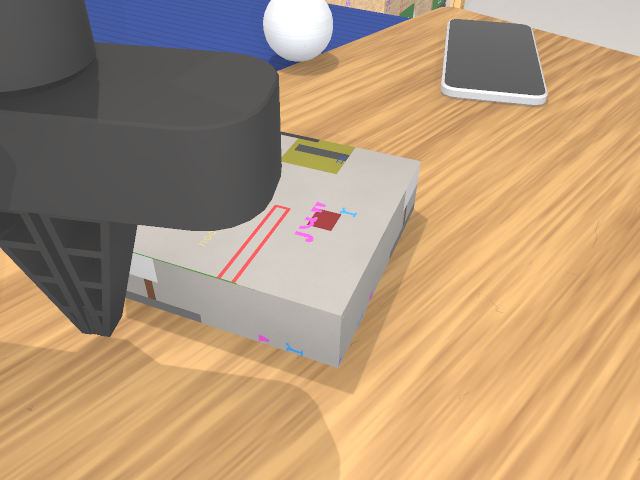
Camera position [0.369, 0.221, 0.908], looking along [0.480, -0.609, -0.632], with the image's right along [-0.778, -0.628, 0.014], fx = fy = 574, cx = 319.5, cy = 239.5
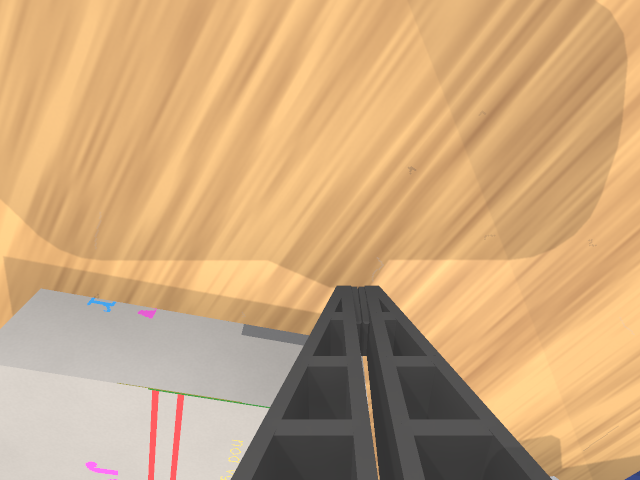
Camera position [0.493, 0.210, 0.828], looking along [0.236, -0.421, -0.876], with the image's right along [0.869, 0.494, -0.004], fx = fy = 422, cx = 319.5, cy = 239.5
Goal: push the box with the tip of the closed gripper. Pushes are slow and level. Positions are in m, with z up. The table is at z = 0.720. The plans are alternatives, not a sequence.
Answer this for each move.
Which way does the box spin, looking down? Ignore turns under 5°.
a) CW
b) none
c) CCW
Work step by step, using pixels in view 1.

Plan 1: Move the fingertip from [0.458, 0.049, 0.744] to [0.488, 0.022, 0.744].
Center of mass: [283, 224]
Path: [405, 256] to [382, 203]
Looking along the push, its line passes 0.049 m right of the center of mass.
Pushing on the right turns it counterclockwise.
Answer: c

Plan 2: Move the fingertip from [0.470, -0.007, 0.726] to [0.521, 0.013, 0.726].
Center of mass: [283, 224]
Path: [438, 220] to [339, 200]
Looking along the push, its line passes 0.042 m right of the center of mass.
Pushing on the right turns it counterclockwise.
Answer: c

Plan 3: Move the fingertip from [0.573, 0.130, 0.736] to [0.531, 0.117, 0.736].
Center of mass: [283, 224]
Path: [94, 253] to [176, 278]
Looking along the push, its line passes 0.054 m right of the center of mass.
Pushing on the right turns it counterclockwise.
Answer: c

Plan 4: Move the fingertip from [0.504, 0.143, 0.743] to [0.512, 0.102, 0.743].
Center of mass: [283, 224]
Path: [167, 331] to [229, 266]
The line of the push goes through the center of mass.
That leaves almost no lever to turn it.
Answer: b

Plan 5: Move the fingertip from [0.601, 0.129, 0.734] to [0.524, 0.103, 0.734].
Center of mass: [283, 224]
Path: [62, 231] to [211, 272]
Looking along the push, its line passes 0.042 m right of the center of mass.
Pushing on the right turns it counterclockwise.
Answer: c

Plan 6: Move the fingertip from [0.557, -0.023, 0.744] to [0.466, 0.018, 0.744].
Center of mass: [283, 224]
Path: [329, 126] to [424, 217]
Looking along the push, its line passes 0.059 m left of the center of mass.
Pushing on the left turns it clockwise.
Answer: a
